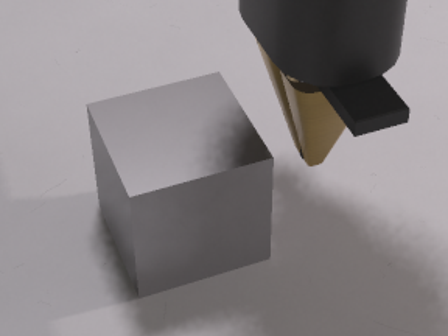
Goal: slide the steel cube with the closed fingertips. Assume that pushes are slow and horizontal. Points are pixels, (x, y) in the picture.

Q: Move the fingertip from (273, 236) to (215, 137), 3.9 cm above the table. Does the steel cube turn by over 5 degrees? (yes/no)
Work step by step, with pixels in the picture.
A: In the picture, it goes mostly up.
The center of mass is at (179, 182). Projected to the push's height, it's at (178, 146).
The push's line passes right of the center of mass.
Pushing up, right of the center of mass, turns it counterclockwise.
Answer: yes
